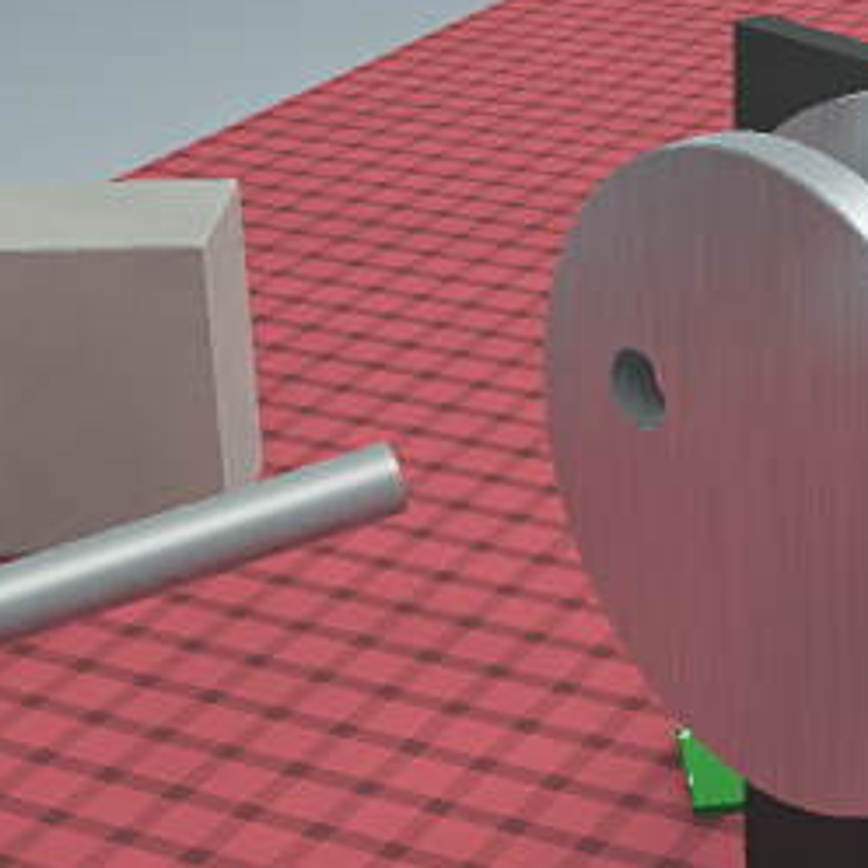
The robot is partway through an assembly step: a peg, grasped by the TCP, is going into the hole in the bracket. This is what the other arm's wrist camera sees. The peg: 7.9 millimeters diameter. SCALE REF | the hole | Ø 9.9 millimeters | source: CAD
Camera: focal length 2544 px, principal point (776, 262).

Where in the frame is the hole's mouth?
(637, 389)
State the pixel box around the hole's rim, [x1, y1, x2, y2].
[611, 347, 664, 429]
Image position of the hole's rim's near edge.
(660, 381)
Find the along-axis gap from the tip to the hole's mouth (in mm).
34.1
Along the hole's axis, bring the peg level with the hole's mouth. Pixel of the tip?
(645, 390)
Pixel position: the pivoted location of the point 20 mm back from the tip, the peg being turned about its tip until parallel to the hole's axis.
(230, 533)
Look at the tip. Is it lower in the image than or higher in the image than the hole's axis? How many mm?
0.5 mm lower
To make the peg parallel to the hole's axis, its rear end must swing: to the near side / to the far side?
Near side
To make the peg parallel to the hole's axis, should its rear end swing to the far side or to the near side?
Near side
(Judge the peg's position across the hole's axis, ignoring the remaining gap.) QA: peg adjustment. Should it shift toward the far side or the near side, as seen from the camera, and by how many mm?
Far side, 1.3 mm
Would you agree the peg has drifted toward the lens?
Yes
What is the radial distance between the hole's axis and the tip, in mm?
1.4
